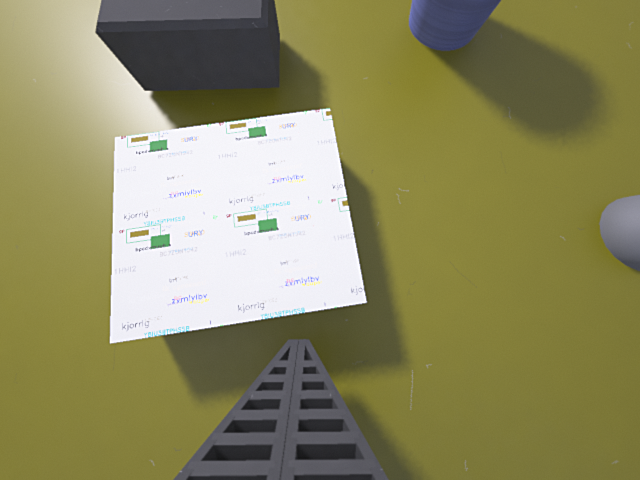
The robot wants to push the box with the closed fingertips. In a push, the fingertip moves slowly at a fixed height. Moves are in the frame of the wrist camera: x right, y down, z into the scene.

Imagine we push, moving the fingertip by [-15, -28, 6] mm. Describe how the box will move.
It slides along with almost no turn.

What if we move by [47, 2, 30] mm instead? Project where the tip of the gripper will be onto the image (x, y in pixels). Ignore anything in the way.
[387, 328]

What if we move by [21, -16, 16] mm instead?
[342, 301]

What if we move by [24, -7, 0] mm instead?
[352, 330]
